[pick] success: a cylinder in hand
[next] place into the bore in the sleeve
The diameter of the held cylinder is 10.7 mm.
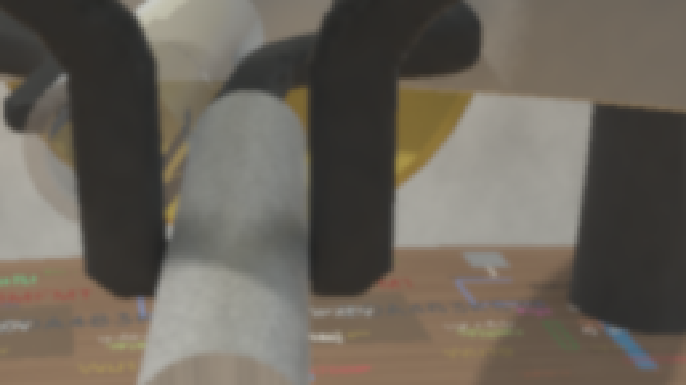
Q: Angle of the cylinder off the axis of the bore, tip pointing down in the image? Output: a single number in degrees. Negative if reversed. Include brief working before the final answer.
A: Tip at (249, 144)
30 mm back along its center line: (234, 284)
If it were straight, that would be at (177, 282)
The difference has a component of 0.5 px down in the image
At about 12.34 px/mm, that's 0.5 / 12.34 = 0.0 mm
Its rear end leans asin(0.0 / 30) = 0° that way
Answer: 0
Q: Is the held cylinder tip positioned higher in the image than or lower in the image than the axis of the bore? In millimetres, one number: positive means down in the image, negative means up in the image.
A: -2.0
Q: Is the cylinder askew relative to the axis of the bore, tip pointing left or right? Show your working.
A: Tip at (249, 144)
30 mm back along its center line: (234, 284)
If it were straight, that would be at (177, 282)
The difference has a component of 56.9 px right
At about 13.56 px/mm, that's 56.9 / 13.56 = 4.2 mm
Its rear end leans asin(4.2 / 30) = 8° that way, so its tip points left
Answer: Left
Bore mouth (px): (103, 154)
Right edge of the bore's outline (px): (162, 156)
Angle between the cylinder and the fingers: 90°
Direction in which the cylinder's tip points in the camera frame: [0.02, -0.59, 0.81]
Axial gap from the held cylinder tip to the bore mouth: 1.1 mm
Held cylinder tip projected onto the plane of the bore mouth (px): (251, 140)
